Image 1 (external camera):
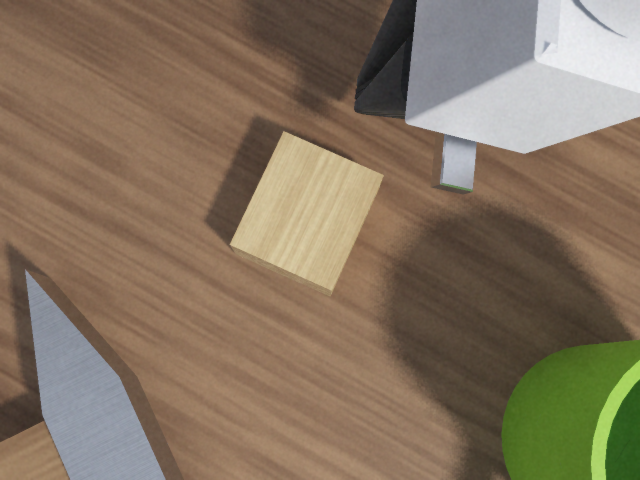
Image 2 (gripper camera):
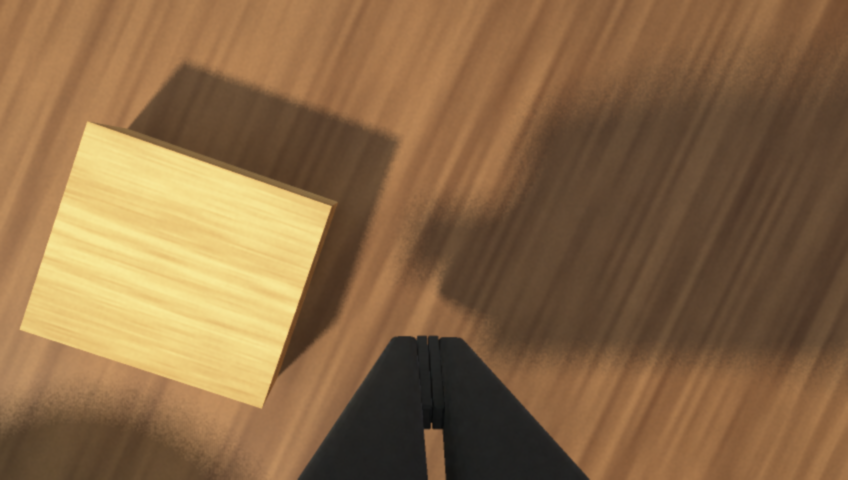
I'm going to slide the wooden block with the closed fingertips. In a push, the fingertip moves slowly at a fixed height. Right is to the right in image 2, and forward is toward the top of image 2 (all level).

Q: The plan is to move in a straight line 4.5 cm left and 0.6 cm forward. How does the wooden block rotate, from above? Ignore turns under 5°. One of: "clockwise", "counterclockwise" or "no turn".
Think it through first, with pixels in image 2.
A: The push goes from [426, 345] to [191, 319].
In image 2, it goes mostly left.
The center of mass is at [190, 261]. Projected to the push's height, it's at [183, 264].
The push's line passes below the center of mass.
Pushing left, below the center of mass, turns it clockwise.
Answer: clockwise
